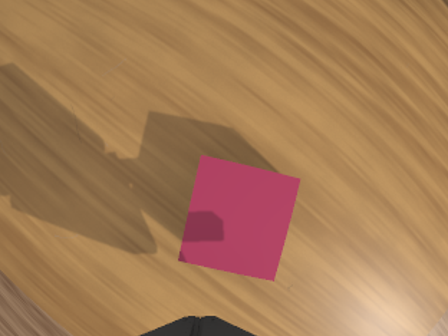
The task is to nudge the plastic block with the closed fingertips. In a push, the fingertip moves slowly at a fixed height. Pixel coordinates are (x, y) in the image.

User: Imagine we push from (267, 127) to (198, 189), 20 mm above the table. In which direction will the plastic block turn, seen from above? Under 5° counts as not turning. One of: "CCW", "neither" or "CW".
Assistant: CCW
